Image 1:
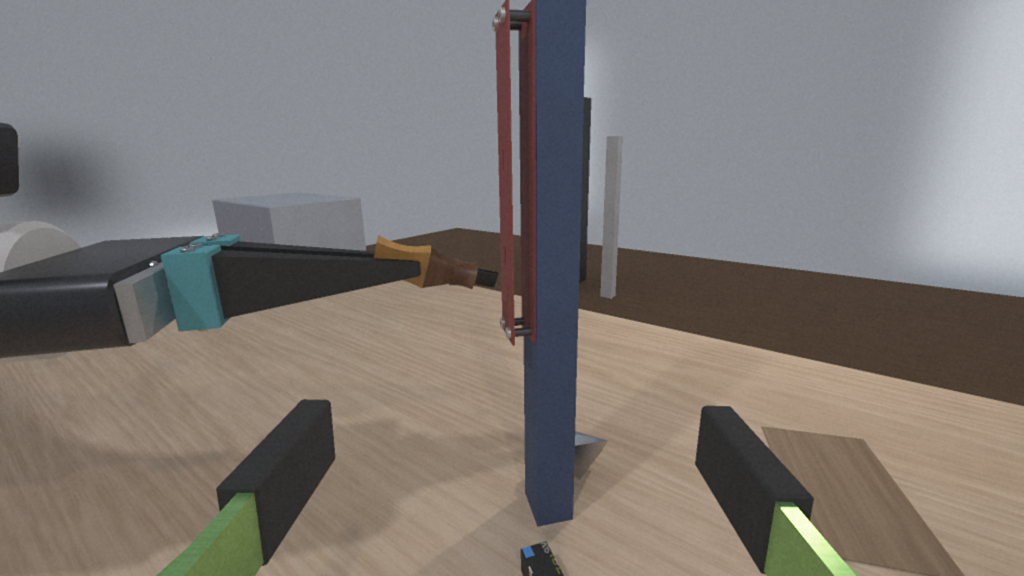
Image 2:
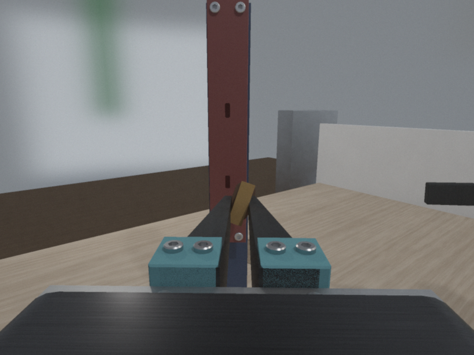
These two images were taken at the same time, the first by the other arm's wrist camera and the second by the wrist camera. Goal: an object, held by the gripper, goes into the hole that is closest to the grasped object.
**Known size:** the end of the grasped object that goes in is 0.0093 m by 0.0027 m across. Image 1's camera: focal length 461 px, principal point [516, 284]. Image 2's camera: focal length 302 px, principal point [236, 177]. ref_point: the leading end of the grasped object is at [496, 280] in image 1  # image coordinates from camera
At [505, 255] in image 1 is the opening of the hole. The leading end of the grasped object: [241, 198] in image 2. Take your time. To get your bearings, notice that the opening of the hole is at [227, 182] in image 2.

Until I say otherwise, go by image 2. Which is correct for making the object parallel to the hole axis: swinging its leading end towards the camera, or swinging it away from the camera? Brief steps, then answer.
If it were straight, the object would be seen about 17° from end-on
It's seen about 2° from end-on
Its back end leans 17 - 2 = 15° towards the camera, so its leading end points away from the camera
So: Towards

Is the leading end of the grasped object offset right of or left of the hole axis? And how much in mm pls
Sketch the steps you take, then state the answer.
Leading end at [241, 198], hole at [227, 182]
Gap along the axis ≈ 7.6 mm
Pushed straight in, it lands at [241, 195]
Its miss has a component of 15.1 px right
Scale that way ≈ 1.33 px/mm
Offset = 15.1 / 1.33 = 11.4 mm
So: Right, 11.4 mm

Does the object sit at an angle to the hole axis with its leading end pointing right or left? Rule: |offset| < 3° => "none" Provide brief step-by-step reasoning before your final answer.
Leading end at [241, 198]
50 mm back along its center line: [241, 202]
If it were straight, that would be at [242, 224]
The difference has a component of 2.2 px left
At about 1.77 px/mm, that's 2.2 / 1.77 = 1.2 mm
Its back end leans asin(1.2 / 50) = 1° that way, so its leading end points right
So: none

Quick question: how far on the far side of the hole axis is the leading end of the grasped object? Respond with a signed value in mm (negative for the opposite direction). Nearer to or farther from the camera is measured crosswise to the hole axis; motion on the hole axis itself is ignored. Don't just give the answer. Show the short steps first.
Image 2: leading end at [241, 198], hole at [227, 182]
Image 1: leading end at [496, 280], hole at [505, 255]
Let g be the gap along the axis, d the offset away from image 2's camera, and s the offset to the right in image 2
s ≈ 11.4 mm
In image 2 it looks 10.3 mm out along the axis: 0.25 g + 0.96 d - 0.1 s = 10.3
In image 1 it looks 5.8 mm out along the axis: 0.98 g + 0.06 d - 0.19 s = 5.8
Solving: g = 7.5 mm, d = 10.0 mm
So: 10.0

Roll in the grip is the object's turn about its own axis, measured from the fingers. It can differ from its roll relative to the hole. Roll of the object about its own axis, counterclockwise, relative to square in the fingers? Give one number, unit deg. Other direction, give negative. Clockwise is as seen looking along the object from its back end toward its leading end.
-18

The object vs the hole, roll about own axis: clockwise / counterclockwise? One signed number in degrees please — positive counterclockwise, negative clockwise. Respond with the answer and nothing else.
-18
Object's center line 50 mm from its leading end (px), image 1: [402, 262]
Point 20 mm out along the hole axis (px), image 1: [469, 258]
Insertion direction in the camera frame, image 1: [0.97, -0.08, 0.22]
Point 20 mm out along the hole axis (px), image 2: [226, 189]
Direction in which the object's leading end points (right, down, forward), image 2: [0.02, 0.03, 1.00]
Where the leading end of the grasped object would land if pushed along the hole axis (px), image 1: [509, 279]
